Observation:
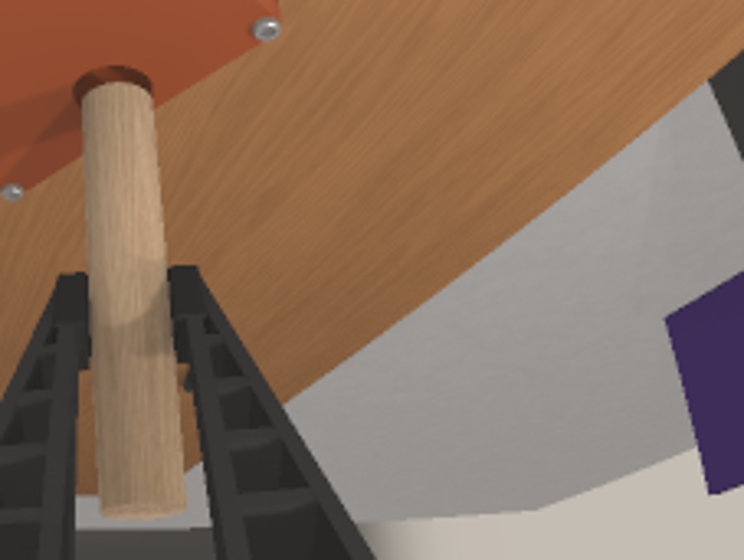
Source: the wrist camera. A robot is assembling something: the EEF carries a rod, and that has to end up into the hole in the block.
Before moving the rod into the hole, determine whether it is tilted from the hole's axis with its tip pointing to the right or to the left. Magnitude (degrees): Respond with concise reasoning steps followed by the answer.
Tip at (117, 104)
50 mm back along its center line: (129, 300)
If it were straight, that would be at (129, 300)
The difference has a component of 0.0 px to the left
At about 4.91 px/mm, that's 0.0 / 4.91 = 0.0 mm
Its tail end leans asin(0.0 / 50) = 0° that way
So: 0°

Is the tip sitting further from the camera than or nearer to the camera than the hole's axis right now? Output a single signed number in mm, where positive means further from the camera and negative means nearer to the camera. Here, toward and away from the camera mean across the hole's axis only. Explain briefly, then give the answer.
Tip at (117, 104), hole at (112, 91)
Gap along the axis ≈ 3.2 mm
Pushed straight in, it lands at (116, 93)
Its miss has a component of 2.4 px further from the camera
Scale that way ≈ 2.63 px/mm
Offset = 2.4 / 2.63 = 0.9 mm
So: +0.9

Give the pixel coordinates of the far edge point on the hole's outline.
(114, 115)

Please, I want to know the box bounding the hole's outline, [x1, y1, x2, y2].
[72, 65, 152, 115]
